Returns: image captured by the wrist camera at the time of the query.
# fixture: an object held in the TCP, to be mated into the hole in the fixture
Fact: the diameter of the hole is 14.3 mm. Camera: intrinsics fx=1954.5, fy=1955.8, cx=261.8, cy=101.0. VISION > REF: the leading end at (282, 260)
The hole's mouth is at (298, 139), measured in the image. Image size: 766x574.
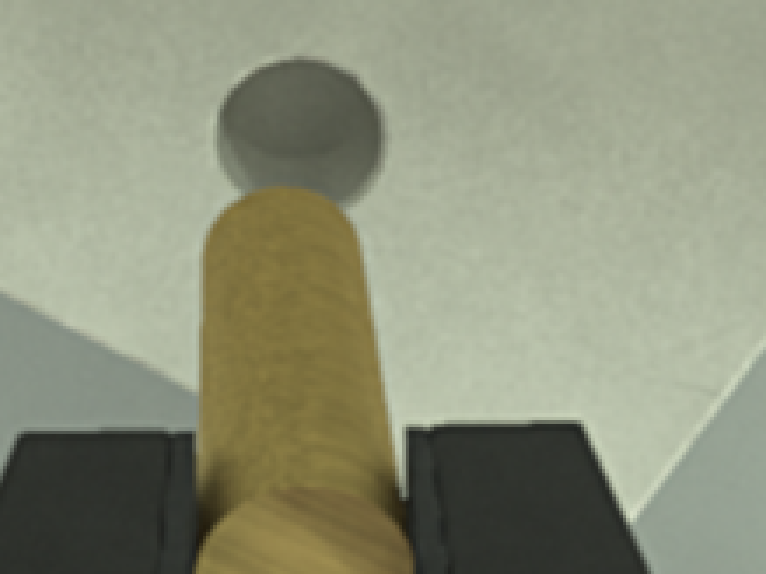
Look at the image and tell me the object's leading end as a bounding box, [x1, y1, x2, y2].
[201, 186, 361, 332]

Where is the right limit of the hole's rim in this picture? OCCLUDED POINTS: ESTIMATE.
(382, 138)

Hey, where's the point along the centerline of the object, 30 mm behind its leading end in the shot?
(297, 477)

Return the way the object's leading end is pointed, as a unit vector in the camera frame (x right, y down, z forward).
[-0.02, -0.35, 0.94]

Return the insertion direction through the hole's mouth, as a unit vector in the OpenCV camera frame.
[0.01, -0.35, 0.94]

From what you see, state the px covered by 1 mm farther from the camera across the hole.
10.9

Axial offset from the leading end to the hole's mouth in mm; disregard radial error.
24.0 mm

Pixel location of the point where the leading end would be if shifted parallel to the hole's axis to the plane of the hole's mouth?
(281, 139)

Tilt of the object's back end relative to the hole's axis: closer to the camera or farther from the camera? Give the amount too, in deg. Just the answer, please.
0°

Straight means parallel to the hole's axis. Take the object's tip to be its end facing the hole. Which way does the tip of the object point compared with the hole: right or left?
Left

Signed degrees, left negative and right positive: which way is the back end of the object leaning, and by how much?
+2°

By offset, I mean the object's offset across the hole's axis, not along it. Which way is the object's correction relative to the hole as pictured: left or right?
Right
